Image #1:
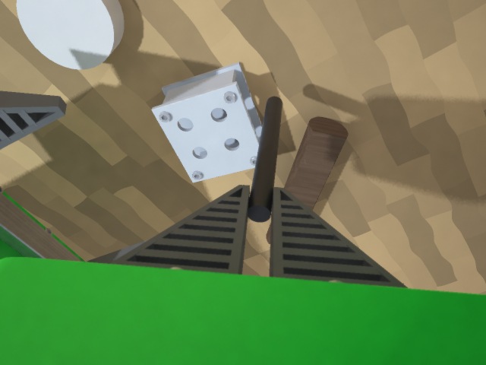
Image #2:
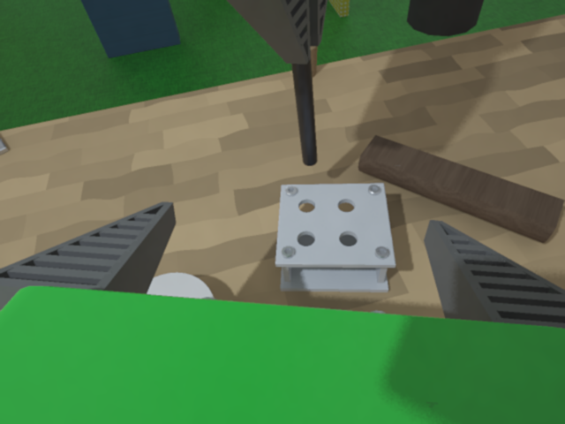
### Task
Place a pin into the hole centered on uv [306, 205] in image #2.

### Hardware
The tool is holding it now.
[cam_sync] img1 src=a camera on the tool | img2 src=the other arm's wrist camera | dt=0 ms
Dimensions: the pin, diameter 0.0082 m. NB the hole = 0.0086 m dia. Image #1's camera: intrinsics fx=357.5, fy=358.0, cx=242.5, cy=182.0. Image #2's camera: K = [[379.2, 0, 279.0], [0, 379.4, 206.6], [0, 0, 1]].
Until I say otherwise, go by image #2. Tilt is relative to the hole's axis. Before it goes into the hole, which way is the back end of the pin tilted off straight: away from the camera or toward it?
The back end is tilted 5° toward the camera.

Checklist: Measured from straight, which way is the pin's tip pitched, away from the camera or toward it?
The tip is pitched 5° away from the camera.

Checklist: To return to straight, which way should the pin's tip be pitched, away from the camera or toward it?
The tip should be pitched 5° toward the camera.

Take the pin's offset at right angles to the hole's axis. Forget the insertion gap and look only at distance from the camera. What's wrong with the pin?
Too far from the camera.

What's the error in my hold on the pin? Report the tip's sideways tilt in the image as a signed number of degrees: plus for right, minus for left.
2°

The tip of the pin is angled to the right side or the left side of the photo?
It is angled to the right side.

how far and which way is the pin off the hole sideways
3 mm right

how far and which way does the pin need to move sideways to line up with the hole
3 mm left
